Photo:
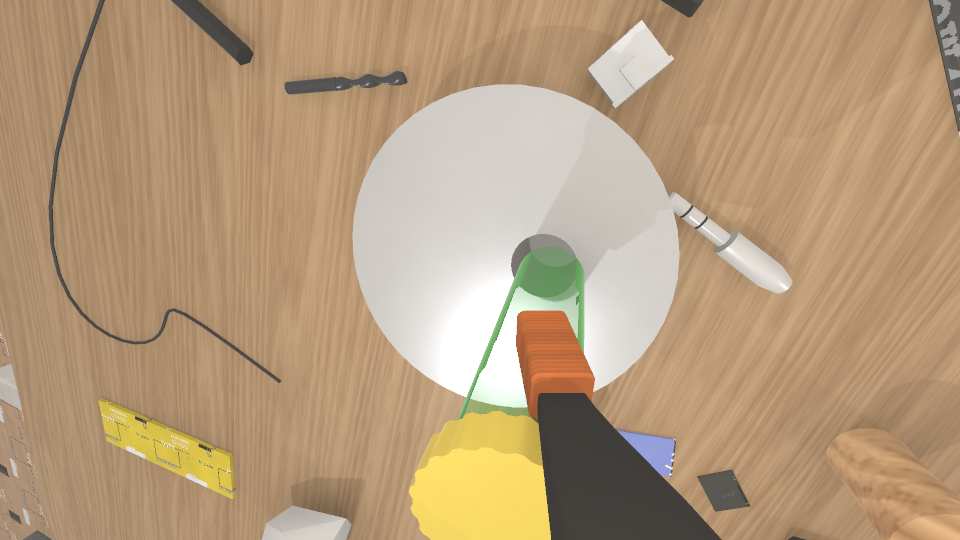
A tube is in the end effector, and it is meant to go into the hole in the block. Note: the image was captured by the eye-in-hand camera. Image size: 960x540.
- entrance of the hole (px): (543, 266)
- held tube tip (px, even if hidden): (550, 276)
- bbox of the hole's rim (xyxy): [511, 234, 577, 297]
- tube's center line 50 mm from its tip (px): (535, 351)
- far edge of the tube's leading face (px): (539, 300)
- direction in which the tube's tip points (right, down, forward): [0.26, -0.38, 0.89]
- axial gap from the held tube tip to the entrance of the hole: 2.7 mm
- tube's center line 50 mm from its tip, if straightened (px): (528, 333)
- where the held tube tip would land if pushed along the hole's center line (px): (551, 274)
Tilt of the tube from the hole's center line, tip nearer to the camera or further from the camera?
nearer
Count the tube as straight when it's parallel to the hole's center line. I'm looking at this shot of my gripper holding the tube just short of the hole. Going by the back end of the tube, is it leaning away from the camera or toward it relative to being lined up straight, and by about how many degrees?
Away from the camera, 5°
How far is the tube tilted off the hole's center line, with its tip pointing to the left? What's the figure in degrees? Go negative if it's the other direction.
4
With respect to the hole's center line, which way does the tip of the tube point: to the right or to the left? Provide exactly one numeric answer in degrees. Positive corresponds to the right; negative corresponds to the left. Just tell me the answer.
-4
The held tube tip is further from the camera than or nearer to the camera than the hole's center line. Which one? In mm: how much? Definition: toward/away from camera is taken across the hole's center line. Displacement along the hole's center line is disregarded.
further, 1.7 mm
